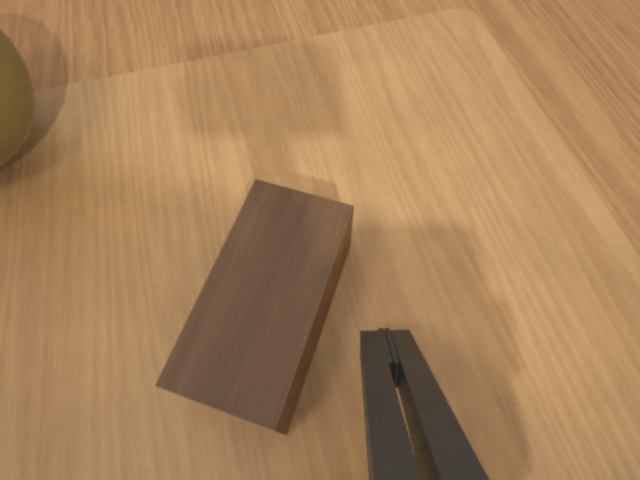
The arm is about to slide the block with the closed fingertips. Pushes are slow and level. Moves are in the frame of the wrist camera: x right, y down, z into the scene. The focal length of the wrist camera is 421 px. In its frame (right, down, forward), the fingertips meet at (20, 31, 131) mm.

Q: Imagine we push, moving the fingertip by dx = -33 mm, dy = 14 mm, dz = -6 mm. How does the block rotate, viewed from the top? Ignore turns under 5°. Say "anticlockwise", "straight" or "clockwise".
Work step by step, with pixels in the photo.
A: The push goes from (383, 339) to (276, 391).
In the photo, it goes mostly left.
The center of mass is at (270, 303). Projected to the push's height, it's at (272, 307).
The push's line passes below the center of mass.
Pushing left, below the center of mass, turns it clockwise.
Answer: clockwise

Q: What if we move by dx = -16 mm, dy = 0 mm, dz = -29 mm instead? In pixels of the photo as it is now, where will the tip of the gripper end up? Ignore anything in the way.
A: (334, 367)

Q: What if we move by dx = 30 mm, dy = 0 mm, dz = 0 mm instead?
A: (481, 340)

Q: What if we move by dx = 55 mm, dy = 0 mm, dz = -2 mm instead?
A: (562, 341)
